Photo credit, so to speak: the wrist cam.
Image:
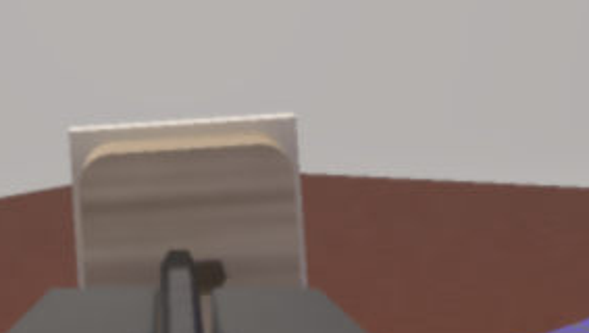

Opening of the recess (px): (208, 279)
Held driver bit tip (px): (178, 265)
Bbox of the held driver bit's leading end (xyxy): [161, 249, 195, 281]

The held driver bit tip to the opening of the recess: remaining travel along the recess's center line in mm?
Hard to tell from nearly end-on: roughly 0 to 12 mm. A look from the side would help.
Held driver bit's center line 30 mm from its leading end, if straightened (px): (180, 318)
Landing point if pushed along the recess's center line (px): (178, 260)

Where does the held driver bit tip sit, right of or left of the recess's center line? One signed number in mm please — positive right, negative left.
-3.5

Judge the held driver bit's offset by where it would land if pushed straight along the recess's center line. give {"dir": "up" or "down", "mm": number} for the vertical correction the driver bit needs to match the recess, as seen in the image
{"dir": "down", "mm": 2.1}

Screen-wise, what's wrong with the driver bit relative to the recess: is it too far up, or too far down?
It's too far up on the screen.

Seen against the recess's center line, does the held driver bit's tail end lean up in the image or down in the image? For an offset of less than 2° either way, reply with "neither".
neither

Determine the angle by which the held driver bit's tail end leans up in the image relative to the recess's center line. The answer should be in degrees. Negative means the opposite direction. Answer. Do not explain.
0
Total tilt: 0°
